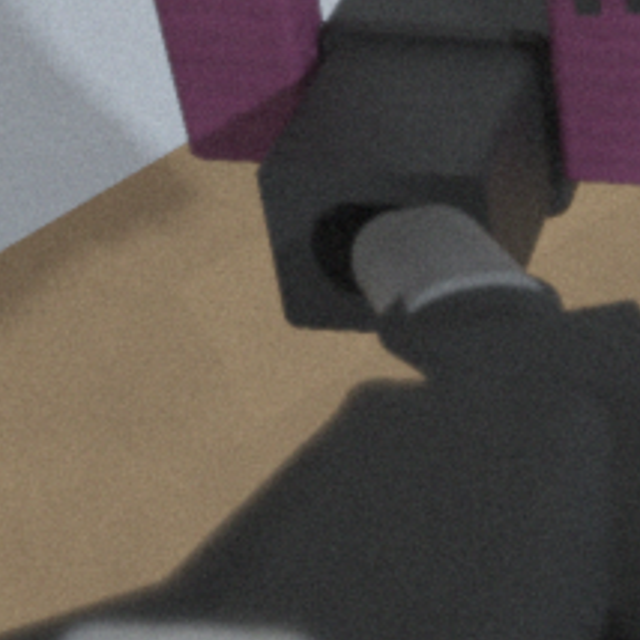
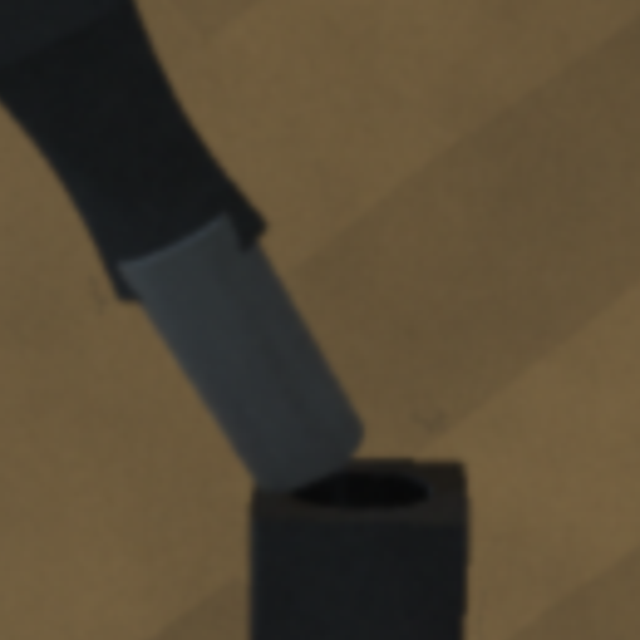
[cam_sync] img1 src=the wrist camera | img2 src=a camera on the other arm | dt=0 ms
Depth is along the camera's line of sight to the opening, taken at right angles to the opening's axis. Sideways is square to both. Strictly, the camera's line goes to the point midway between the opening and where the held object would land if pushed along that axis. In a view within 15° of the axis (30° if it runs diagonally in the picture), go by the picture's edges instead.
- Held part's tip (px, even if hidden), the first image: [418, 255]
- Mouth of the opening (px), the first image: [382, 255]
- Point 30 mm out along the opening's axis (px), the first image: [257, 511]
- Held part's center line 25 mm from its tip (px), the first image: [491, 343]
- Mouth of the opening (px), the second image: [360, 488]
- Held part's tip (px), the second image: [309, 454]
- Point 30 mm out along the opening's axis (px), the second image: [368, 87]
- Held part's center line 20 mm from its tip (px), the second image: [183, 246]
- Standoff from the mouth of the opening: 3.5 mm
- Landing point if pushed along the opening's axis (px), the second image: [309, 498]
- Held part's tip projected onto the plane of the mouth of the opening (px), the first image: [430, 229]
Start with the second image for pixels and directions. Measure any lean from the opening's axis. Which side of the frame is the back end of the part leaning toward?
Left
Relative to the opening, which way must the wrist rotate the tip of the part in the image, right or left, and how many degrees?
Left, 25.9 degrees
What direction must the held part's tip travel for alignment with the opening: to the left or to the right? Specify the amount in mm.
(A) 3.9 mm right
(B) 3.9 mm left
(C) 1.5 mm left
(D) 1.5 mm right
A
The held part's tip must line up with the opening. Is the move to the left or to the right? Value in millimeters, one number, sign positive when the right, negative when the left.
3.9
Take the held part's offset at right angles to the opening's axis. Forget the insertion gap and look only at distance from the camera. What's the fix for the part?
Move it away from the camera.
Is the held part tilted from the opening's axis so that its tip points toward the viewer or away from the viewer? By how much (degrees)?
Away, 19.4 degrees
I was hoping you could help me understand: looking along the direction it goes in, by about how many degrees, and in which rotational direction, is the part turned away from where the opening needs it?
2.6° counterclockwise
